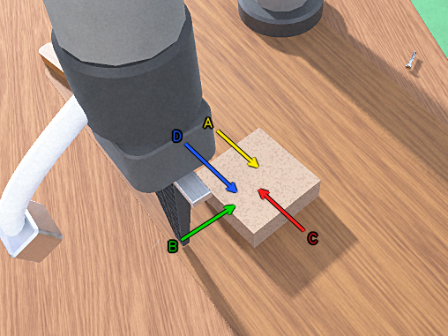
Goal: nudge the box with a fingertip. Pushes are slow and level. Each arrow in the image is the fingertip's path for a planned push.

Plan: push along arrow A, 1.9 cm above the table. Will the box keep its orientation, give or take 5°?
No.
